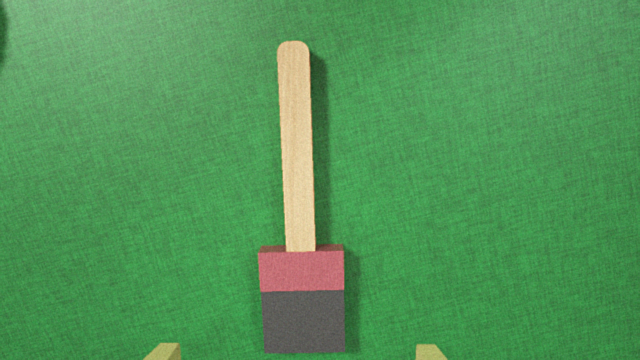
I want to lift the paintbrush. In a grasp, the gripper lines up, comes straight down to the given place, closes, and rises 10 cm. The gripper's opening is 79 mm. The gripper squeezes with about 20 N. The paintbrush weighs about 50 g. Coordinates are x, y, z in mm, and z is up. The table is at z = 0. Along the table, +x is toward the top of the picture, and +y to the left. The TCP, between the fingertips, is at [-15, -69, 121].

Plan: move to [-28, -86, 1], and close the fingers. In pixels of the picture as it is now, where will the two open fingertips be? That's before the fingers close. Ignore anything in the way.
[275, 256] and [394, 256]

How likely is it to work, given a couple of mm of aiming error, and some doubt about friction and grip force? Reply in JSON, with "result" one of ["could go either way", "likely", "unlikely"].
{"result": "unlikely"}

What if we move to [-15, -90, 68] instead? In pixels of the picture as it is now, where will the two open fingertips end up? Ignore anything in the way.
[265, 283] and [431, 284]

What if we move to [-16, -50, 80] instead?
[171, 298] and [348, 299]

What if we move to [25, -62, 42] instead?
[218, 190] and [368, 190]

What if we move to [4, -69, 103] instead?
[194, 277] and [406, 278]

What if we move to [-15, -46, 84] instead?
[160, 300] and [341, 301]

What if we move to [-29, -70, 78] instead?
[219, 322] and [392, 324]

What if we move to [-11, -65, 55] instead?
[220, 264] and [375, 265]
